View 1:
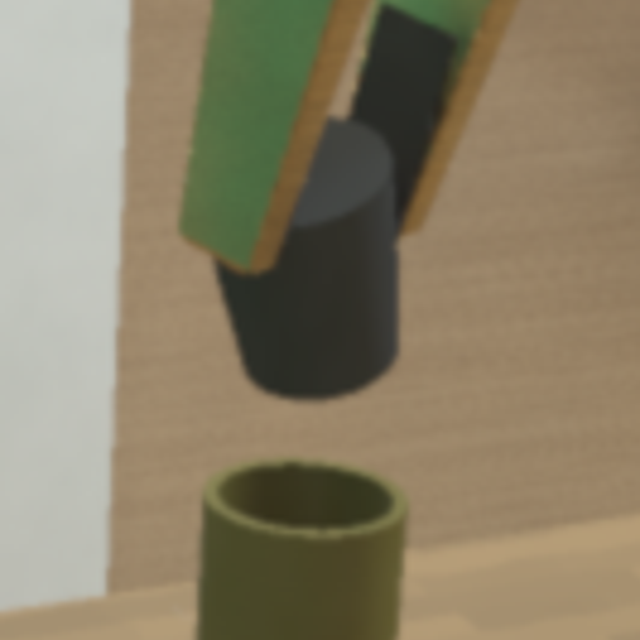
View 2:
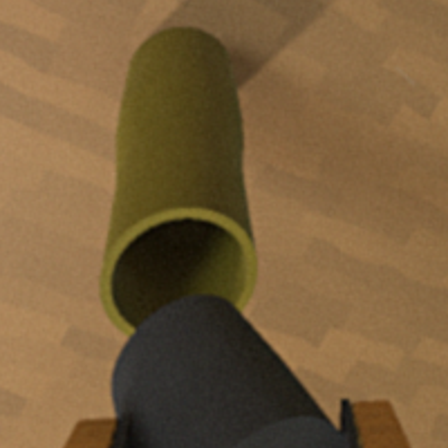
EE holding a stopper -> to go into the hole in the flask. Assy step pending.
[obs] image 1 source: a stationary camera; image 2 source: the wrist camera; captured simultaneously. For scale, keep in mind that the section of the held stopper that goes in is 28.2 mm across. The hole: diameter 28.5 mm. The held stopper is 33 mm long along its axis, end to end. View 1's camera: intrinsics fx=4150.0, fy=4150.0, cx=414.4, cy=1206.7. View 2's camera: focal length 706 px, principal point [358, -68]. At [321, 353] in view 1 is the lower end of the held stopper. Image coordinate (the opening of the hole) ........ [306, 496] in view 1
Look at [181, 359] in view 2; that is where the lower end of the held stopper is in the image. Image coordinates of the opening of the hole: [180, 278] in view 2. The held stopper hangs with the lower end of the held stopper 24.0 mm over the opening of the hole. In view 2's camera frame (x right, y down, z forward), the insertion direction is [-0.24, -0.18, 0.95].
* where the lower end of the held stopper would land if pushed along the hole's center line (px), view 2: [181, 274]
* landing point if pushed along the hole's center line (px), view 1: [311, 498]
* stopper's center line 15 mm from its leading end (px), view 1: [308, 272]
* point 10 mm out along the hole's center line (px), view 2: [180, 311]
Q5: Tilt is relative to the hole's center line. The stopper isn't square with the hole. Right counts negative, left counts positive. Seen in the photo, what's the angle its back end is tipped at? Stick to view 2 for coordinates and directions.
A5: -19°
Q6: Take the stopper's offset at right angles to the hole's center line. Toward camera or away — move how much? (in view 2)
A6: 1 mm away from the camera.
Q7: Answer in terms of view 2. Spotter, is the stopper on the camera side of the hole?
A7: Yes
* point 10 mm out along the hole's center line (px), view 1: [310, 436]
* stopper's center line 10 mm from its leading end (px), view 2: [201, 399]
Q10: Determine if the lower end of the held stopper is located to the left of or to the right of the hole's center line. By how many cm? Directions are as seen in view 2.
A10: 0.0 cm
